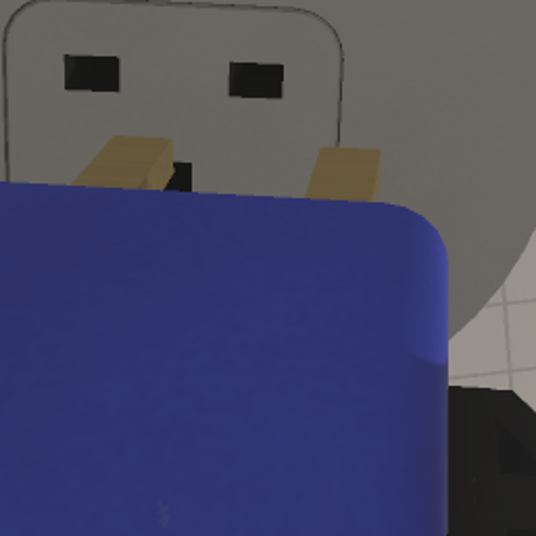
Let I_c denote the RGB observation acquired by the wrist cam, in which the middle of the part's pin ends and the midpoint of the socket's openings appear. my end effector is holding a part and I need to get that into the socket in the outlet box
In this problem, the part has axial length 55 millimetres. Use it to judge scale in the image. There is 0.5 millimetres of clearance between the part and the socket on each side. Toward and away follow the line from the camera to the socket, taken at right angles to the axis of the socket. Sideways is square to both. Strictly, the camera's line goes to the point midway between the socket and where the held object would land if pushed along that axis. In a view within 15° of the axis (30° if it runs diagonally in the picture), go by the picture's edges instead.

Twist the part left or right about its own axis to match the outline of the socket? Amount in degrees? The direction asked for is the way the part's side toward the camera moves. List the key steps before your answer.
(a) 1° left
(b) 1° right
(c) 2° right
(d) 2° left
Across its tip, its midline runs from (119, 230) to (378, 245)
Matched to the socket, that would run from (119, 226) to (378, 248)
So it's rolled about 2° left
Final answer: c
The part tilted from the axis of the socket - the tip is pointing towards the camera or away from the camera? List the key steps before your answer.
Tip at (248, 237)
30 mm back along its center line: (137, 503)
If it were straight, that would be at (174, 495)
The difference has a component of 20.7 px away from the camera
At about 12.48 px/mm, that's 20.7 / 12.48 = 1.7 mm
Its tail end leans asin(1.7 / 30) = 3° that way, so its tip points towards the camera
Final answer: towards
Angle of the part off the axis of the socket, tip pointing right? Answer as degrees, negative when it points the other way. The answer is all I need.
4
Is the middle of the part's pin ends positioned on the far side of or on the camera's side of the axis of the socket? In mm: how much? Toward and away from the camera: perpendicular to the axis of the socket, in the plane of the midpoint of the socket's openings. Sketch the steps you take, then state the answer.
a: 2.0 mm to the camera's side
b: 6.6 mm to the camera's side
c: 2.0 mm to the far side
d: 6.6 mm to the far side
Tip at (248, 237), socket at (173, 142)
Gap along the axis ≈ 24.0 mm
Pushed straight in, it lands at (278, 134)
Its miss has a component of 44.6 px towards the camera
Scale that way ≈ 6.76 px/mm
Offset = 44.6 / 6.76 = 6.6 mm
Final answer: b
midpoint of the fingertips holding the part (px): (158, 455)
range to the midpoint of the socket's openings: 11.7 cm
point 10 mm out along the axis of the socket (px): (152, 180)
